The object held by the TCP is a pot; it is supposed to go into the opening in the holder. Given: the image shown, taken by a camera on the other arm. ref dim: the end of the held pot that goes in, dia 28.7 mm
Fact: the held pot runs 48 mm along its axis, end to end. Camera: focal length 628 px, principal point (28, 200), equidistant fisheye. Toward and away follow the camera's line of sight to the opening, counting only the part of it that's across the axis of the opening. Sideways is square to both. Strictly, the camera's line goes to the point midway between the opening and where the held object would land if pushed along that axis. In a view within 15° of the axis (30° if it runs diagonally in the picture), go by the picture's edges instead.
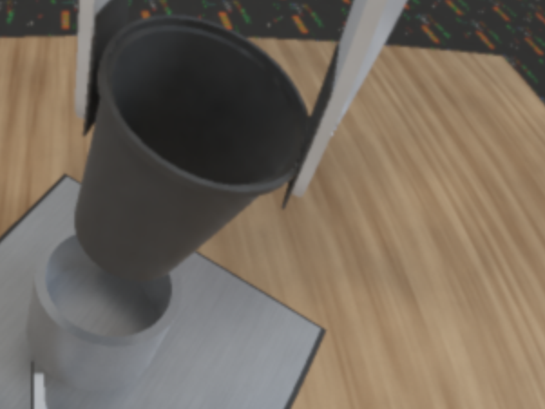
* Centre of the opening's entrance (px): (109, 279)
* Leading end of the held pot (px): (132, 226)
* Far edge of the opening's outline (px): (125, 232)
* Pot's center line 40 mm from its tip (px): (194, 122)
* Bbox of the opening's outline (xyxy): [45, 229, 171, 336]
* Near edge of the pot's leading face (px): (114, 275)
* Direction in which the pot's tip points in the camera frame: [-0.16, 0.52, 0.84]
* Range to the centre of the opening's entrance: 17.8 cm
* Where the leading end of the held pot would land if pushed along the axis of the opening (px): (108, 294)
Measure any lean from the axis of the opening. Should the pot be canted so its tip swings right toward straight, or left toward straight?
Right
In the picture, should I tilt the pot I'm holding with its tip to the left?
No
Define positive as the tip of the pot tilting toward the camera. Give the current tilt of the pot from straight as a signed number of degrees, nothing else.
-7
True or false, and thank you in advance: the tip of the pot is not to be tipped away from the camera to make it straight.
True
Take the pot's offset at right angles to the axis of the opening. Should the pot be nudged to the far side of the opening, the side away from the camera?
Yes
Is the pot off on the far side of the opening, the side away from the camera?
No
